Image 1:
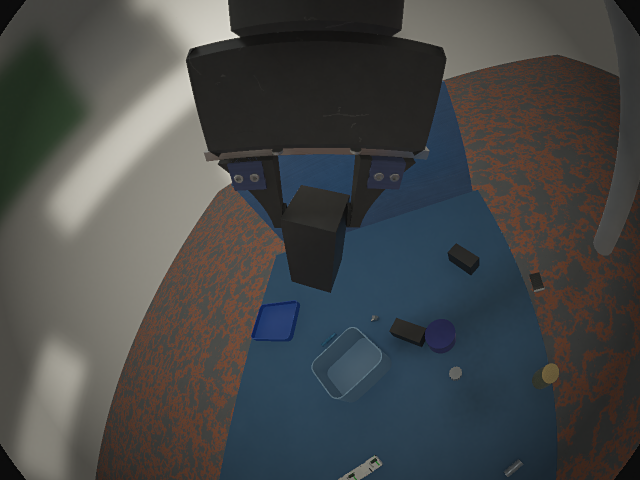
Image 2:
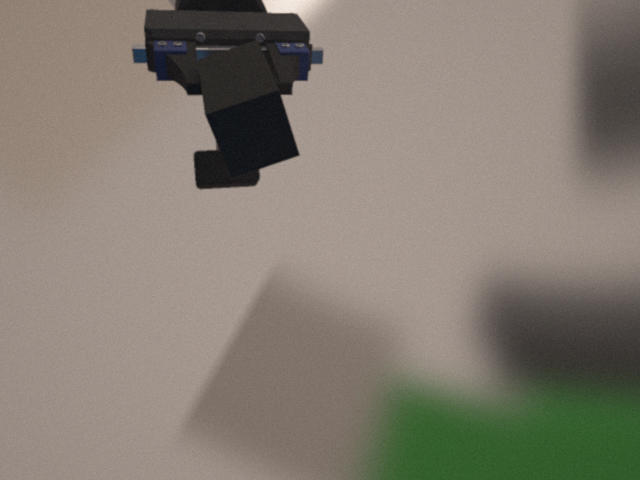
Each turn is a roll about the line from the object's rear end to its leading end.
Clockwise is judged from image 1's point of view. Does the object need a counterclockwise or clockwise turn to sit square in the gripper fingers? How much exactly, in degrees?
Counterclockwise, 18.9°
